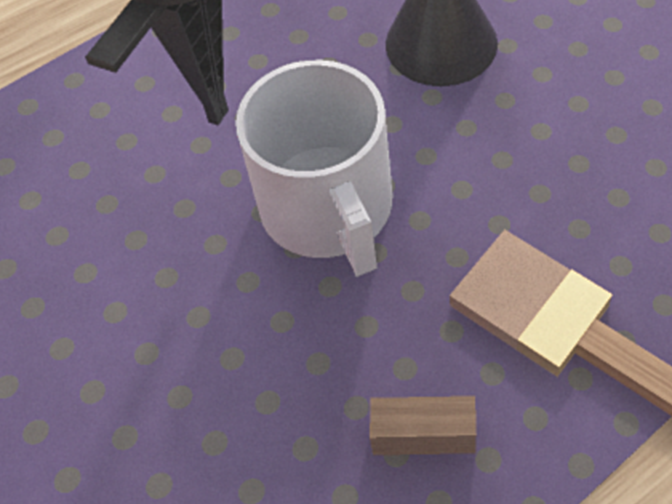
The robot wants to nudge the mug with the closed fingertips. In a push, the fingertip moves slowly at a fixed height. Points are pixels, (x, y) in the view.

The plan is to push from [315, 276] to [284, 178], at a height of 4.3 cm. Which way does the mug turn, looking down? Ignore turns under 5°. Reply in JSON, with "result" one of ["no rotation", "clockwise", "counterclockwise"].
{"result": "clockwise"}
